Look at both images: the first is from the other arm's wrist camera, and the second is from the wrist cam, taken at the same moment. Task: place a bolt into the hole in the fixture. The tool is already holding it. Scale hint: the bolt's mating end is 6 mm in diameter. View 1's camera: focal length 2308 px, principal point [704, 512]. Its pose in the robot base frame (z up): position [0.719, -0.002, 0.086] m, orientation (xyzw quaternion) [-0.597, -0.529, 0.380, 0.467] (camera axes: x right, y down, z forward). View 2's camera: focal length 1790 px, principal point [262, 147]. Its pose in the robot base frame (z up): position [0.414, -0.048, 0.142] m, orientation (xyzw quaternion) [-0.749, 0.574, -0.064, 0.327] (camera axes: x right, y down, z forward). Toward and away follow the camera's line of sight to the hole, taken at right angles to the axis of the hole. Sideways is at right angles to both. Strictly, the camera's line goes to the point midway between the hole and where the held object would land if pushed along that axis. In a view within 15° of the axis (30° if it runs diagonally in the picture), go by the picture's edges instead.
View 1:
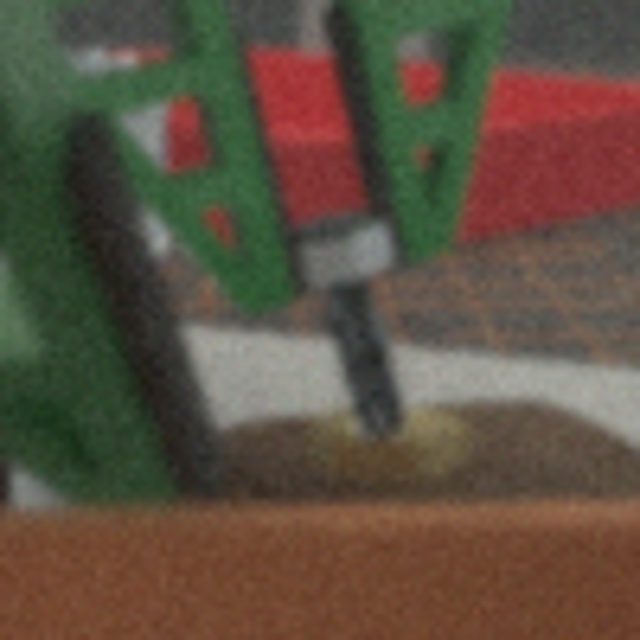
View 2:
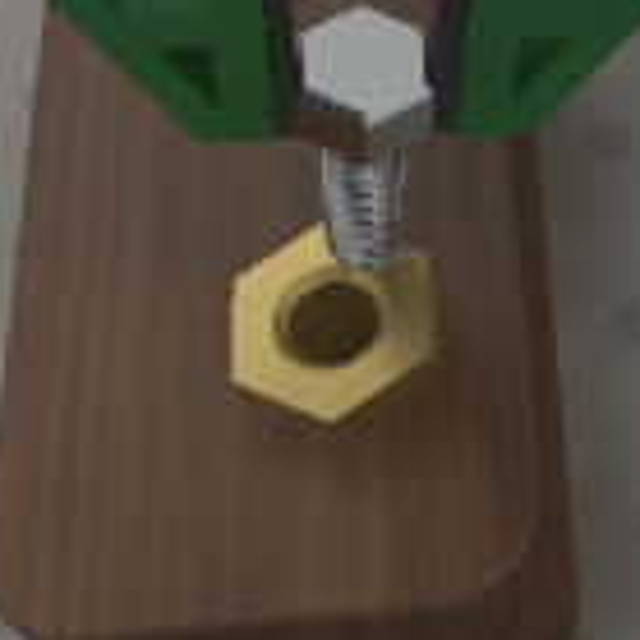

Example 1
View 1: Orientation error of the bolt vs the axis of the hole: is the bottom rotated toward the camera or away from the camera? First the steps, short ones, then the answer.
If it were straight, the bolt would be seen about 76° from end-on
It's seen about 72° from end-on
Its top leans 76 - 72 = 4° toward the camera, so its bottom points away from the camera
Answer: Away
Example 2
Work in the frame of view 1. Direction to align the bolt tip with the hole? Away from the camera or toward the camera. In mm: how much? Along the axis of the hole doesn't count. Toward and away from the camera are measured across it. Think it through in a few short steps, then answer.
View 1: bottom at [382, 430], hole at [388, 422]
View 2: bottom at [361, 241], hole at [329, 316]
Let g be the gap along the axis, d the offset away from view 1's camera, and s the offset to the right in view 1
s ≈ -0.6 mm
In view 1 it looks -0.8 mm out along the axis: 0.97 g + 0.24 d = -0.8
In view 2 it looks 4.1 mm out along the axis: 0.55 g - 0.61 d + 0.58 s = 4.1
Solving: g = 0.8 mm, d = -6.6 mm
Answer: 6.6 mm away
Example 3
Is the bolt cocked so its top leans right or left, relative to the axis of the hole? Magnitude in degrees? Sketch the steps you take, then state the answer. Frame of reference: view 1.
Bottom at [382, 430]
20 mm back along its center line: [339, 252]
If it were straight, that would be at [383, 244]
The difference has a component of 43.7 px left
At about 9.69 px/mm, that's 43.7 / 9.69 = 4.5 mm
Its top leans asin(4.5 / 20) = 13° that way, so its bottom points right
Answer: 13° left
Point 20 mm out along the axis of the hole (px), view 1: [388, 242]
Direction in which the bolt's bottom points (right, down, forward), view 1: [0.17, 0.91, 0.38]
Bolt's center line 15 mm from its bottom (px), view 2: [362, 128]
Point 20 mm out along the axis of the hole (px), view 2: [257, 174]
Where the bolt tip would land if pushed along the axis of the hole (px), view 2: [364, 246]
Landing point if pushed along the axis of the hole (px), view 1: [382, 437]
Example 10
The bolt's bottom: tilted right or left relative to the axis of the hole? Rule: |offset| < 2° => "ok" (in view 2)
Left
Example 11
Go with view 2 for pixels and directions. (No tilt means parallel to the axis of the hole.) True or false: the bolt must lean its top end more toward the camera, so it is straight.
False
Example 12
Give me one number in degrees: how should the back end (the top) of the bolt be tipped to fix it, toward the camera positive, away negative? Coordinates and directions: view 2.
-5°
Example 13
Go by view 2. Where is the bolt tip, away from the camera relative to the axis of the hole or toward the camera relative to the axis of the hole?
Away
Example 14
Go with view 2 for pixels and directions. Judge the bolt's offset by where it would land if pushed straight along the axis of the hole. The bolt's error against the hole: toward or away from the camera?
Away
